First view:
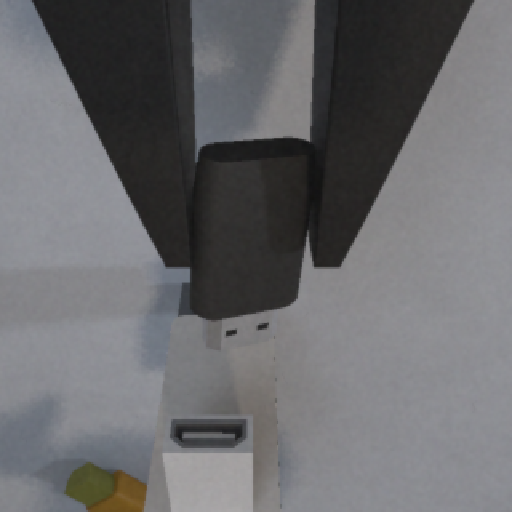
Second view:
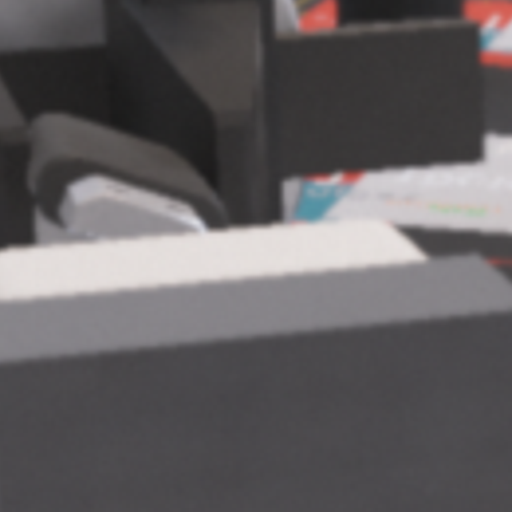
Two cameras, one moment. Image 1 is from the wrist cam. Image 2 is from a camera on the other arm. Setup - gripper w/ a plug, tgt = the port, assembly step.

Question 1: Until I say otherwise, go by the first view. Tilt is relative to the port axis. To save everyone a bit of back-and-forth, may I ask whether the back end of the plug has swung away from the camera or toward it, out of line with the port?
Away
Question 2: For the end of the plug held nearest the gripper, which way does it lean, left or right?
right
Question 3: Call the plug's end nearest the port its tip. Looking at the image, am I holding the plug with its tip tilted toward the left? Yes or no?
Yes
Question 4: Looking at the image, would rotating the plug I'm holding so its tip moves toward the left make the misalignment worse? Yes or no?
Yes
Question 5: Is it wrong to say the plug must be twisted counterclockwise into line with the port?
Yes
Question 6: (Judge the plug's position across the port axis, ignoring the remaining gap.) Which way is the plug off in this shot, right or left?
It's off to the right.
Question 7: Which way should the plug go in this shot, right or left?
It should go left.
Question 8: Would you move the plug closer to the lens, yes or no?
Yes
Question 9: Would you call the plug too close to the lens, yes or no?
No
